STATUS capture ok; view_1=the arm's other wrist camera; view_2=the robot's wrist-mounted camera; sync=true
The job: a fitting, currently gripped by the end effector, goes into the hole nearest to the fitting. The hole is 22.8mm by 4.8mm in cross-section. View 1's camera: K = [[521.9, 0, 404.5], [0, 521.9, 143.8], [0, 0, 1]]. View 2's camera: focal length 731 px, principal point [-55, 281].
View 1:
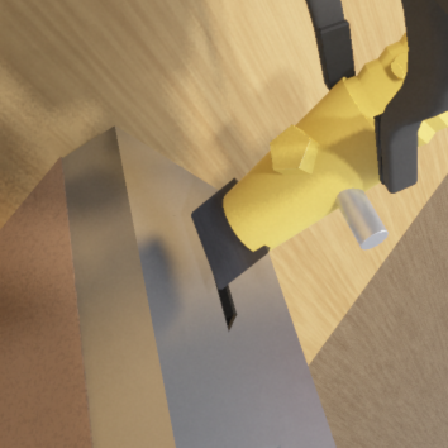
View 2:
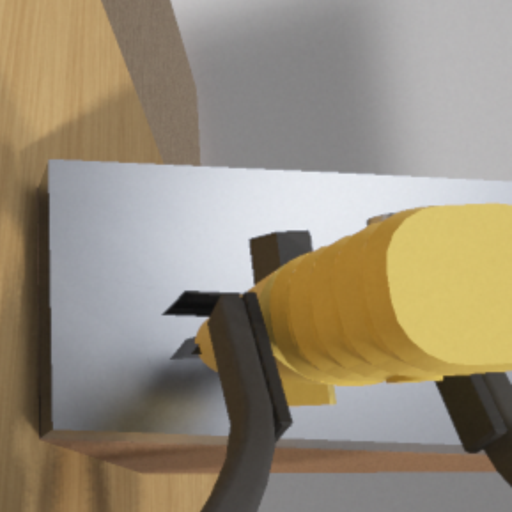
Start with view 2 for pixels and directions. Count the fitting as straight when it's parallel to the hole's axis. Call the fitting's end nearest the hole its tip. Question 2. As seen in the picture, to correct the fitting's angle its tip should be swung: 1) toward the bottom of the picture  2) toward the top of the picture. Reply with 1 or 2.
1

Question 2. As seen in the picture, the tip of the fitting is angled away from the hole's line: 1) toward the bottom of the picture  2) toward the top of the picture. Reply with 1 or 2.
2

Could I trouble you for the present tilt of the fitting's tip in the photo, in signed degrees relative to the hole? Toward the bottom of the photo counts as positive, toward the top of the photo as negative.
-8°

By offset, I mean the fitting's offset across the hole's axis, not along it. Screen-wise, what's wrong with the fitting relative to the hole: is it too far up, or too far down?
It's too far down on the screen.

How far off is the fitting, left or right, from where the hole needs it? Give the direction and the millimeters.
3.5 mm left

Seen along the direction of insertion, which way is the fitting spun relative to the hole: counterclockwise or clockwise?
It's spun counterclockwise.

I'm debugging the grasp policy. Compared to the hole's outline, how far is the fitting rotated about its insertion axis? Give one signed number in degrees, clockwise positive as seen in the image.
-4°

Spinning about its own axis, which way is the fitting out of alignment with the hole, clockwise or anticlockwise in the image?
It's out anticlockwise.

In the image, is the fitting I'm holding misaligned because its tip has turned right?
Yes

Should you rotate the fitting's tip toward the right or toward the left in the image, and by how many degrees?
Toward the left, 3°
